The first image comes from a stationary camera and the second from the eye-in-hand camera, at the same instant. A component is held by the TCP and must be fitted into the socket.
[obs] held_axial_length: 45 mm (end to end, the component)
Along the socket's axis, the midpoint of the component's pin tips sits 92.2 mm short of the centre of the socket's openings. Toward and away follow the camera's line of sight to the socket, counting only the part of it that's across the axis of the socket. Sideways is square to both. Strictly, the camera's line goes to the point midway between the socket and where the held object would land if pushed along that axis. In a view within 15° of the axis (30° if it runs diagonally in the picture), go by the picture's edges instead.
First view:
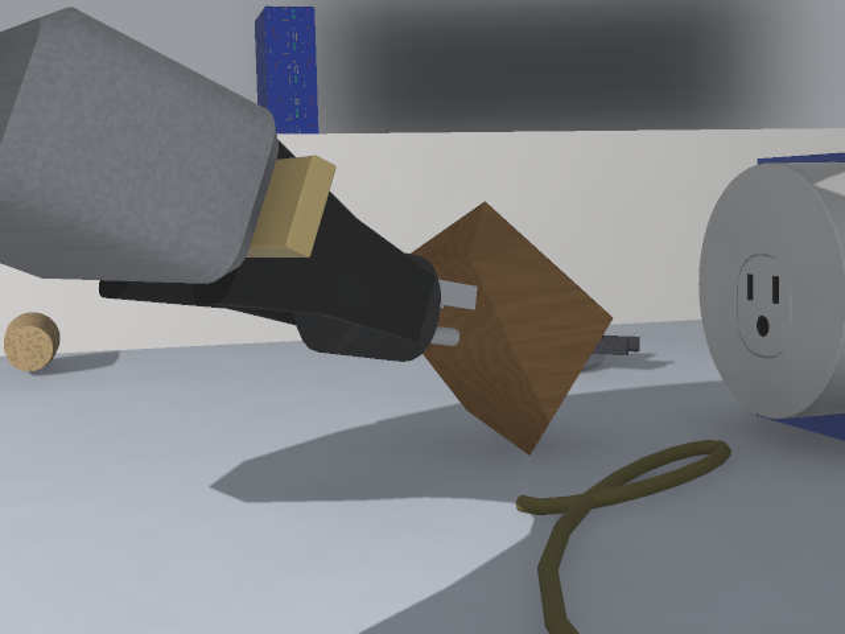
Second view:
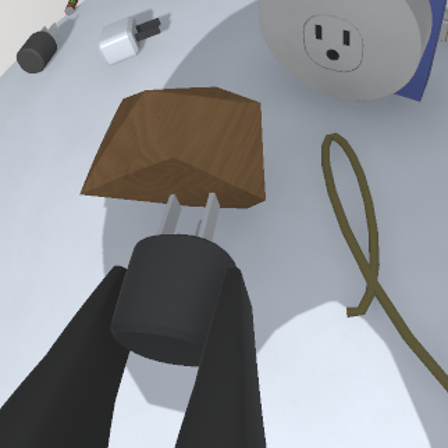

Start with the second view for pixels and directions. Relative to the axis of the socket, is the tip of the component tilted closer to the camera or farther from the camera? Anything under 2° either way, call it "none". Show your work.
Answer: If it were straight, the component would be seen about 74° from end-on
It's seen about 53° from end-on
Its rear end leans 74 - 53 = 21° closer to the camera, so its tip points farther from the camera
Answer: Farther

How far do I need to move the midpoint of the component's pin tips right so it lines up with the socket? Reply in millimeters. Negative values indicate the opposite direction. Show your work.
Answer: Tip at [200, 210], socket at [332, 44]
Gap along the axis ≈ 92.2 mm
Pushed straight in, it lands at [319, 39]
Its miss has a component of 13.8 px left
Scale that way ≈ 2.28 px/mm
Offset = 13.8 / 2.28 = 6.1 mm
Answer: 6.1

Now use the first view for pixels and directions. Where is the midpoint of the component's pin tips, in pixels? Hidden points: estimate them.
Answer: [457, 316]

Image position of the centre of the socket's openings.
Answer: [762, 306]

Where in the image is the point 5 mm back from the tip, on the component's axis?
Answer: [443, 314]

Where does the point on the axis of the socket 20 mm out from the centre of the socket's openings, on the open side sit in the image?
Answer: [702, 309]

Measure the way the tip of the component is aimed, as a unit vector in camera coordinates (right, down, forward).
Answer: [0.75, 0.11, 0.65]

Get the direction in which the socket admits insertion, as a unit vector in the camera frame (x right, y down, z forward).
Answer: [0.95, -0.05, 0.31]

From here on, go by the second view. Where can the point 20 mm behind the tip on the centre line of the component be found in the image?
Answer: [185, 266]

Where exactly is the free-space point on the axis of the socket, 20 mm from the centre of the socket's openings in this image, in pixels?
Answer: [313, 70]

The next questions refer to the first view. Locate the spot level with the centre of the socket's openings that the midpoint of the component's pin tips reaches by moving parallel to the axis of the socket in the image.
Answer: [750, 299]

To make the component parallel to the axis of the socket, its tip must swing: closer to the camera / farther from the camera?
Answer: Closer

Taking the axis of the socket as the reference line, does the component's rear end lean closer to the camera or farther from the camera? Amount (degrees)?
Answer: 23° closer
